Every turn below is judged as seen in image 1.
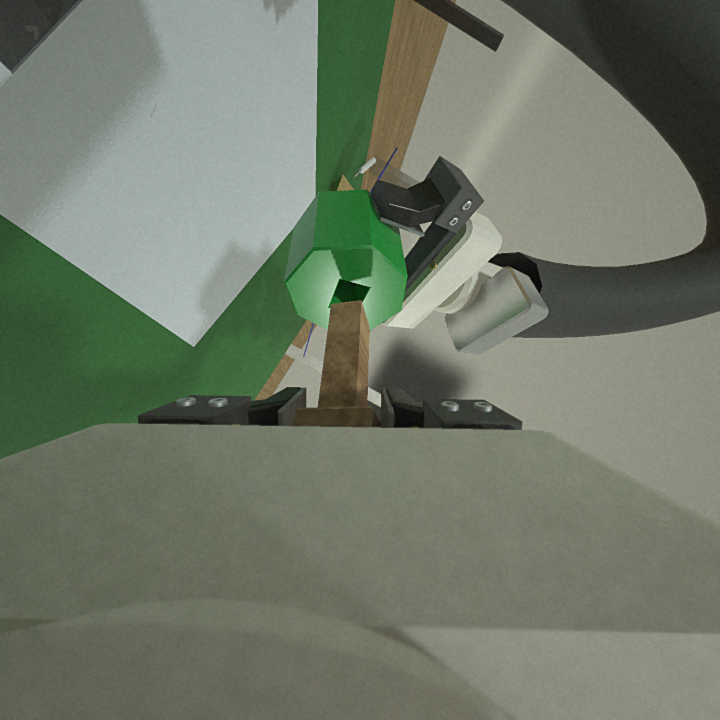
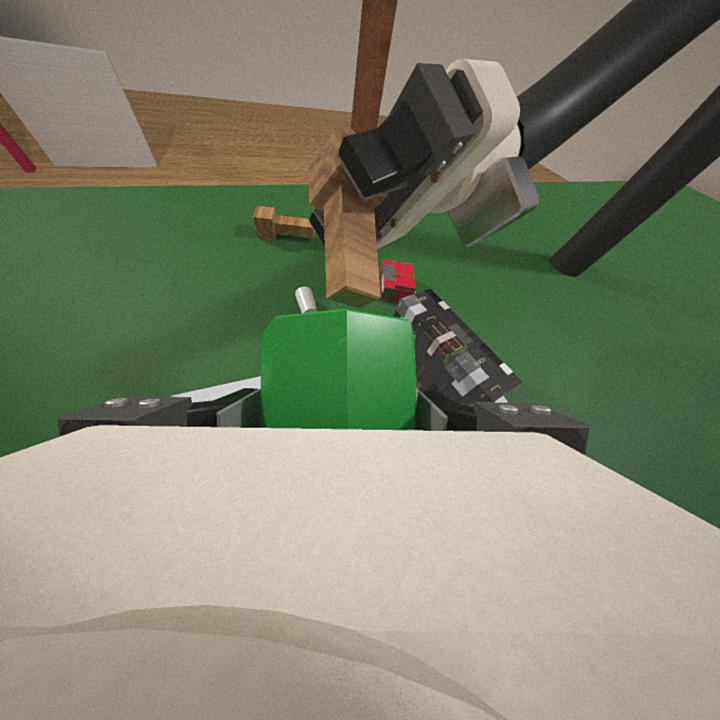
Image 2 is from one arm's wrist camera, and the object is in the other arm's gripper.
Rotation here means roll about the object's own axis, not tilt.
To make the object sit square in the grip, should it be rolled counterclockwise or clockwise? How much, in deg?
clockwise, 13°
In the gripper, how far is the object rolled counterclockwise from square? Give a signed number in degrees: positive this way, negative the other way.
13
